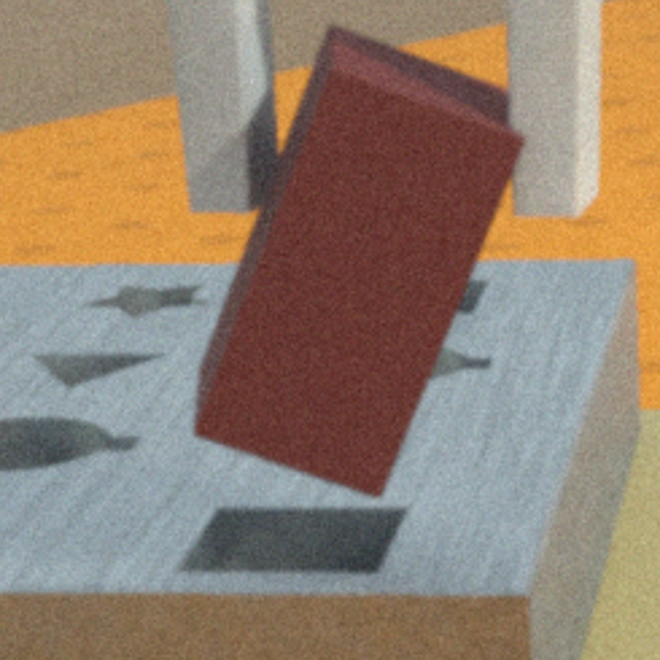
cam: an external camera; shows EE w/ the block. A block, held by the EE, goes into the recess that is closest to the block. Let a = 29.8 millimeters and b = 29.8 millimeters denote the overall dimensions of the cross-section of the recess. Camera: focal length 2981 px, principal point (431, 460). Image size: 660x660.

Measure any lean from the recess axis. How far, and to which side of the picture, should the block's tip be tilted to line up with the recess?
23.4° to the right
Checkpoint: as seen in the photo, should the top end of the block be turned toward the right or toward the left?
left
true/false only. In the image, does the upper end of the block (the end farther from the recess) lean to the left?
false
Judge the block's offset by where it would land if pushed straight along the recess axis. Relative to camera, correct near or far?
Far
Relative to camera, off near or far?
Near
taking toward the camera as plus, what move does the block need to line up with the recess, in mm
-3.2 mm
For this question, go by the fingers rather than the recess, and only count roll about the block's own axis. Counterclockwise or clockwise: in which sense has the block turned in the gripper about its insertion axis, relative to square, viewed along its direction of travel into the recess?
Counterclockwise
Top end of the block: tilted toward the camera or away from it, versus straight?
Toward
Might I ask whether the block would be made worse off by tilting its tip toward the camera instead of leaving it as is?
No
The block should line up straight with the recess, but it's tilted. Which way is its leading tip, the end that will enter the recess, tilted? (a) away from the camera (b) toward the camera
a
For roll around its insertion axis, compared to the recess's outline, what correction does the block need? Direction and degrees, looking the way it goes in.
Clockwise 11.3°
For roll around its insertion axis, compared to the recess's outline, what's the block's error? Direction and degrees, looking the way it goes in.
Counterclockwise 11.3°
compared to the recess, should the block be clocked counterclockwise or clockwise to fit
clockwise
